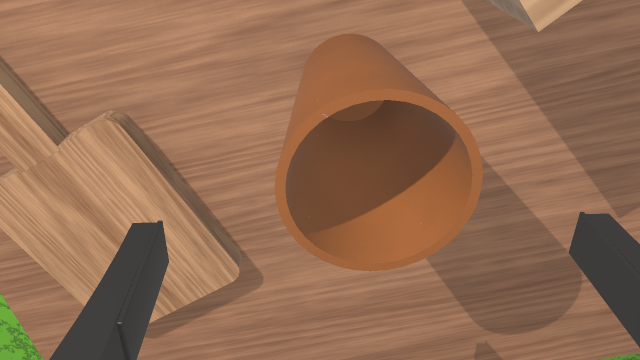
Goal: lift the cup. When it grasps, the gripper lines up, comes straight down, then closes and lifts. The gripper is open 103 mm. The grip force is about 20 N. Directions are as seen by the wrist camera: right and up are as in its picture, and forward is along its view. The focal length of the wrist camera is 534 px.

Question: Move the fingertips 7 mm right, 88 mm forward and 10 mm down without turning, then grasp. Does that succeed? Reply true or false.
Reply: false
